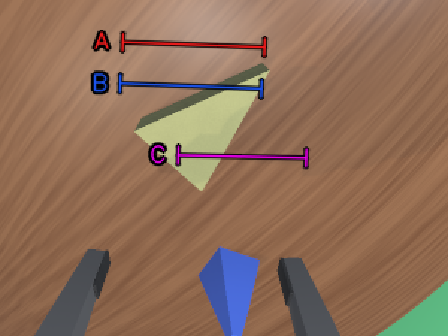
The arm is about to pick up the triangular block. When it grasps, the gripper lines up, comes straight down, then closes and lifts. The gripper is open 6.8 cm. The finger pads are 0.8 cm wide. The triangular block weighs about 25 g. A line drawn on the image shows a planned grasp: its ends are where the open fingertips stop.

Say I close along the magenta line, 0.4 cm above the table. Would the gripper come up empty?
Yes.
